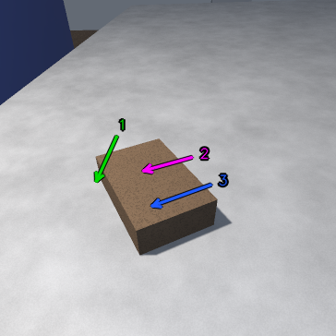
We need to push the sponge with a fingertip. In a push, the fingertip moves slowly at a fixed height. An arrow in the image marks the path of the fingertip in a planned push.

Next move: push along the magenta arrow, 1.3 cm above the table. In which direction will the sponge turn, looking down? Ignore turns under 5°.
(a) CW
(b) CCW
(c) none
b
